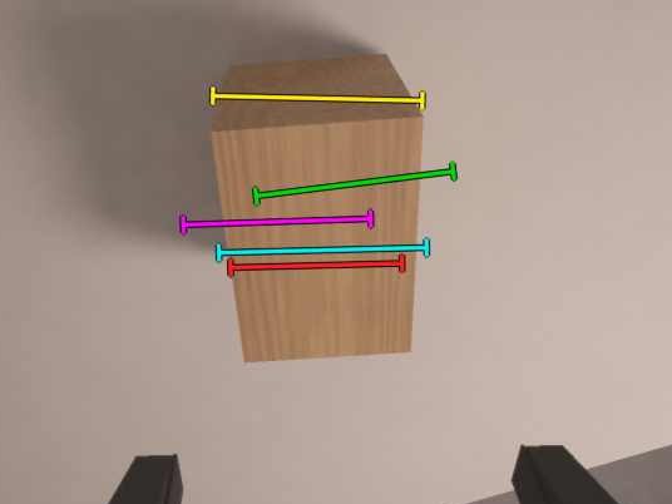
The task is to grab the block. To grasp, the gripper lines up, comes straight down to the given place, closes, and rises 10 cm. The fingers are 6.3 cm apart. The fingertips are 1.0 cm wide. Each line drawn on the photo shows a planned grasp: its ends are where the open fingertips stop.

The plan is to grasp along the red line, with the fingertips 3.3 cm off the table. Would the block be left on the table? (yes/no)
no
